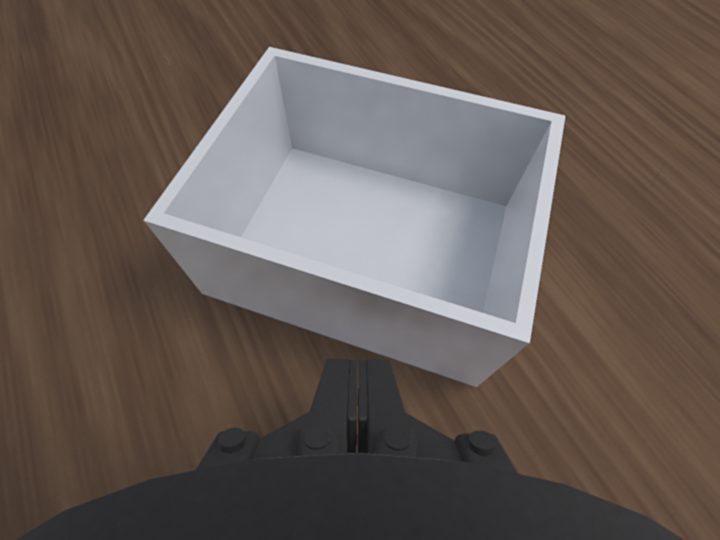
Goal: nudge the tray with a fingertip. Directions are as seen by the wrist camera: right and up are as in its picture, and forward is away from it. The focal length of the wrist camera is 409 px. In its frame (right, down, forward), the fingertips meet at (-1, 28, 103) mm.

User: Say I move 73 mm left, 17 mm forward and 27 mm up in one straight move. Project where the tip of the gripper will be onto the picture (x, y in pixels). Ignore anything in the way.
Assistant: (108, 272)

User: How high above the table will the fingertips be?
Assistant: 40 mm

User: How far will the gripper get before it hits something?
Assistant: All the way

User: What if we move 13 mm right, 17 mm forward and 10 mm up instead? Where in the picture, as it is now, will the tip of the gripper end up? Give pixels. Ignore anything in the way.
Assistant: (401, 330)

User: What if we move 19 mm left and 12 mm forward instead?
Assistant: (291, 369)

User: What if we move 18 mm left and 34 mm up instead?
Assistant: (288, 246)

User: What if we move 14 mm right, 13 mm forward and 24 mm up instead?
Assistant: (406, 283)
